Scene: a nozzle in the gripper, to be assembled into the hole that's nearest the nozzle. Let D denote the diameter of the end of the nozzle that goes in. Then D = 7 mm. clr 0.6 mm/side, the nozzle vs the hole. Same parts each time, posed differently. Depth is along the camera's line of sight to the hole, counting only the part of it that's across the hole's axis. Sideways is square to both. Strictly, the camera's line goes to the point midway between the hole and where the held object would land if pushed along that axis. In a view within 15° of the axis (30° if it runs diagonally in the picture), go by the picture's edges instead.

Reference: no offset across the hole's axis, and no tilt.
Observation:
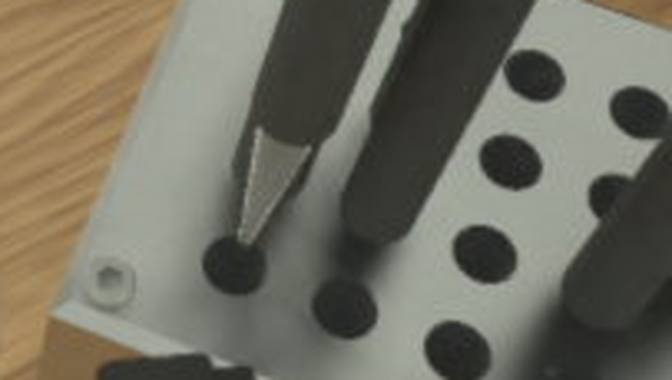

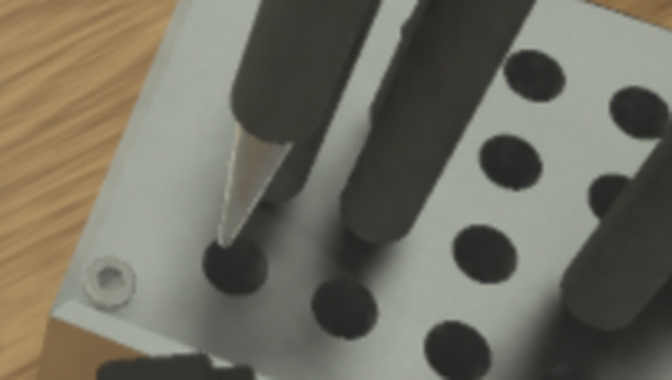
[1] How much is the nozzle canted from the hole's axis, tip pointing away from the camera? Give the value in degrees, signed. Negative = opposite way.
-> -1
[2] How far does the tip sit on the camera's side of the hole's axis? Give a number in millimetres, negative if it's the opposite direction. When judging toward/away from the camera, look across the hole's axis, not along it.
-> 3.5
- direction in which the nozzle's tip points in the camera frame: [-0.02, 0.57, 0.82]

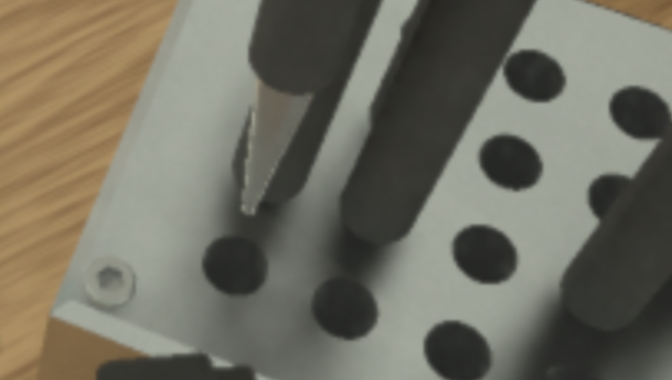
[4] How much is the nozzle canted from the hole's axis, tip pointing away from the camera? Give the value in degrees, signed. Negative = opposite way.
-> -3
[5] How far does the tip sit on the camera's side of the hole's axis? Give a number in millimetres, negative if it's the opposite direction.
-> -1.9
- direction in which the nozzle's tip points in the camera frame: [0.00, 0.61, 0.79]

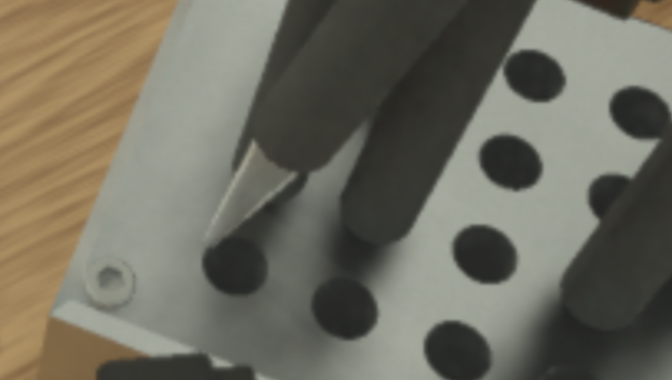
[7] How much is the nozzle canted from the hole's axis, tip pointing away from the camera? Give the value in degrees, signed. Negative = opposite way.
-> 0
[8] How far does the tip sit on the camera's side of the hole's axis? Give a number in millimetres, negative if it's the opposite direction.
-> -1.4
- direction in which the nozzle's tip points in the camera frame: [-0.16, 0.51, 0.85]
